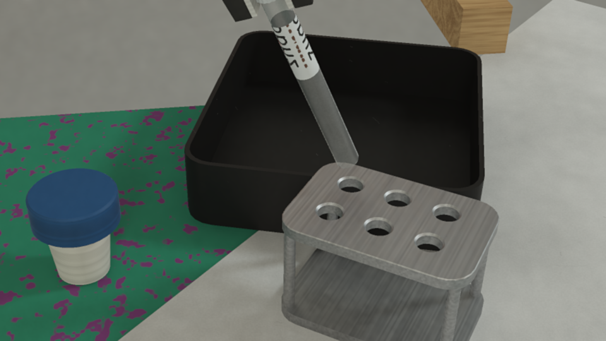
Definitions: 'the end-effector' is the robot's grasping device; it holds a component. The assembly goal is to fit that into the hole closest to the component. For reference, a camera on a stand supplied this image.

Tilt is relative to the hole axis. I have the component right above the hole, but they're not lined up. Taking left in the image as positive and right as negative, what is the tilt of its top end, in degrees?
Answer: 20°
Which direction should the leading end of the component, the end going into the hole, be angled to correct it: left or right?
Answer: left
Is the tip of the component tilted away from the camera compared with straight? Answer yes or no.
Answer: yes
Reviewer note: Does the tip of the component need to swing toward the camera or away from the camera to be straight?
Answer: The tip needs to swing 12° toward the camera.
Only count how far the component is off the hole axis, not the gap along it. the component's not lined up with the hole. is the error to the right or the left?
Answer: to the left
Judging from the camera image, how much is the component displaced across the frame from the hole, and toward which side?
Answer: 1.9 mm toward the left
